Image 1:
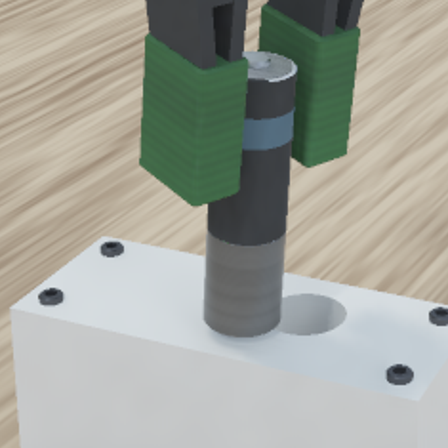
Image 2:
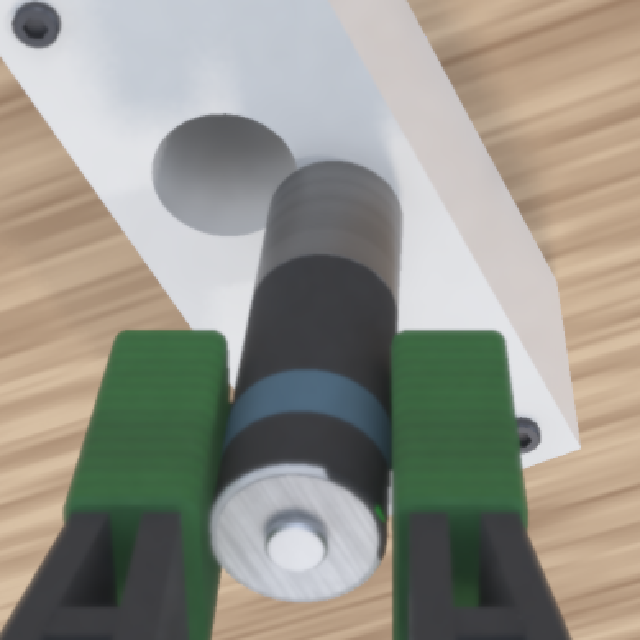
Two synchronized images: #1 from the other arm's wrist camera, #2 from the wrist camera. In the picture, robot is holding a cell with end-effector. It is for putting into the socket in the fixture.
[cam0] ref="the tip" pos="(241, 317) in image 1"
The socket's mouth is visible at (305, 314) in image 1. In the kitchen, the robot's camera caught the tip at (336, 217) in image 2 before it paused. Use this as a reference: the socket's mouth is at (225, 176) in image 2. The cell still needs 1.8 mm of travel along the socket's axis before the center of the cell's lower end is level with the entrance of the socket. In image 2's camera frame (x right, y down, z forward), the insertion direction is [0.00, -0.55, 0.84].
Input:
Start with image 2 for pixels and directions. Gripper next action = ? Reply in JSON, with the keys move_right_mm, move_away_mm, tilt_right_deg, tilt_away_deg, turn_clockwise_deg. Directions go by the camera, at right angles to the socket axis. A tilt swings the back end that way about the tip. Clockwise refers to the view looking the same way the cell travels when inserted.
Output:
{"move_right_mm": -12.1, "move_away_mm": -2.6, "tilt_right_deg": 2, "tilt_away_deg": 4, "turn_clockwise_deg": 0}
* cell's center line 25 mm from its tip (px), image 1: (248, 195)
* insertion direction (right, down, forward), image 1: [0.00, 0.96, 0.29]
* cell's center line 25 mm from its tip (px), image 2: (319, 355)
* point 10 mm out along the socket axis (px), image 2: (216, 230)
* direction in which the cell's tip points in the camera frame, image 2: [0.03, -0.49, 0.87]
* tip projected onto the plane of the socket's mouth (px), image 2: (336, 208)
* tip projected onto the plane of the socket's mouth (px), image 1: (242, 326)
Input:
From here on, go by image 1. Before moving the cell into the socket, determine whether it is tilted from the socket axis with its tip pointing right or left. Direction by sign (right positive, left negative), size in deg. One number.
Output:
-4
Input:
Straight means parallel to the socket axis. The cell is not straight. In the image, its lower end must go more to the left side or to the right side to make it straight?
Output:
right
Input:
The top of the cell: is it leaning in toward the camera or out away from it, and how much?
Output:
In toward the camera, 2 degrees
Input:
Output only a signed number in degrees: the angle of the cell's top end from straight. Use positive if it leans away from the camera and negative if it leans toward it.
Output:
-2
